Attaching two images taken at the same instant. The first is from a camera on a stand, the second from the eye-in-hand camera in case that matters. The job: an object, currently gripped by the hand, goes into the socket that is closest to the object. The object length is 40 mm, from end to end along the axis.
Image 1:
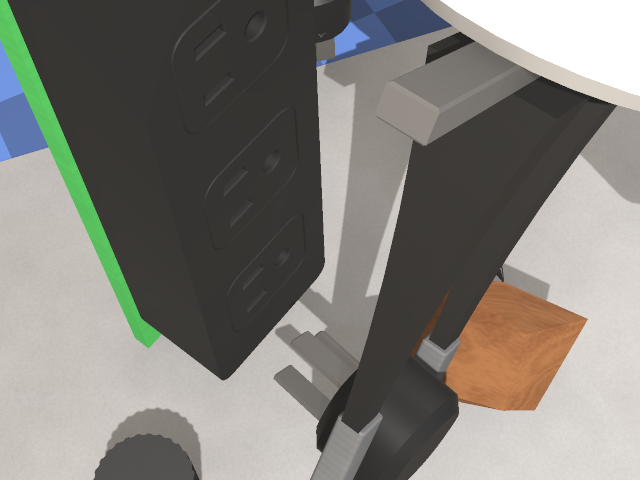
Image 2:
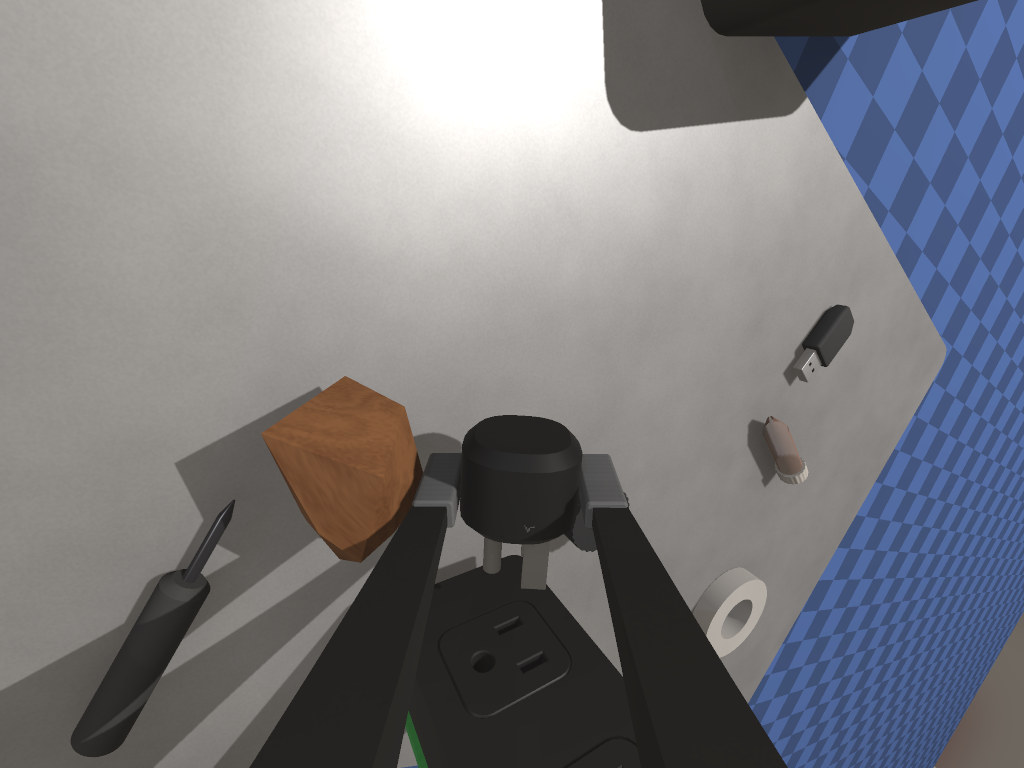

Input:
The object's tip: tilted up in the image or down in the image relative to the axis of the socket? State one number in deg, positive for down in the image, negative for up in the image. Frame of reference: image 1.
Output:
-5.8
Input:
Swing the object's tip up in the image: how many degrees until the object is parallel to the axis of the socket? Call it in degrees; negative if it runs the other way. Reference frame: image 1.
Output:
-5.8
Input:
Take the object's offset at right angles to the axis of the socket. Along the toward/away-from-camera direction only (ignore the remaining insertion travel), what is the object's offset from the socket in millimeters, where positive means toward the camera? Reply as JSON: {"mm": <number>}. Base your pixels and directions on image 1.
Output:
{"mm": -5.2}
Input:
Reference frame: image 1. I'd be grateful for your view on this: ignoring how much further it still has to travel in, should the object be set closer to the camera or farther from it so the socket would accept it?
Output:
closer
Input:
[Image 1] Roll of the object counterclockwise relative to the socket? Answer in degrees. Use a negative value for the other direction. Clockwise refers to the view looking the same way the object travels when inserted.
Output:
-29.8
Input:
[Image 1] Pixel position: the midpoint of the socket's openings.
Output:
[268, 273]
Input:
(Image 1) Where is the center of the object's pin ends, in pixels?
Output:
[302, 345]
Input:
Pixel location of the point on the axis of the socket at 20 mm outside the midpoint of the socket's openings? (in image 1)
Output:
[331, 318]
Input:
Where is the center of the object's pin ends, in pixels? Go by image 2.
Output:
[513, 570]
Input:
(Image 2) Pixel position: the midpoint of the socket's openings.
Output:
[503, 651]
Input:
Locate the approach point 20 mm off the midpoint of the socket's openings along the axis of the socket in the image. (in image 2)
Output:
[502, 591]
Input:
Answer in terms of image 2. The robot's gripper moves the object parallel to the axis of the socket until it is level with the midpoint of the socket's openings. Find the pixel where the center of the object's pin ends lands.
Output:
[513, 617]
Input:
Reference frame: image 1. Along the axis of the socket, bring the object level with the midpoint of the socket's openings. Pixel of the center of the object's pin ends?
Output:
[251, 308]
